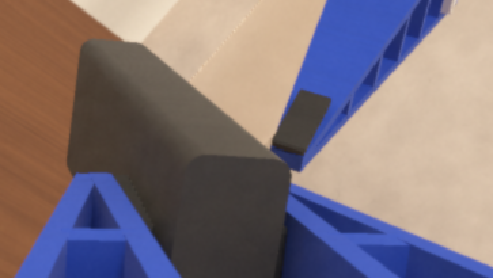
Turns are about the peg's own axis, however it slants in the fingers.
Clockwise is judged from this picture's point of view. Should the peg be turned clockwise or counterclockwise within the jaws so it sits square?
Counterclockwise
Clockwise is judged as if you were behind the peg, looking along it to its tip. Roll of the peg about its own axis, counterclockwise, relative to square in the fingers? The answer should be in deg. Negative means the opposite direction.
-3.9
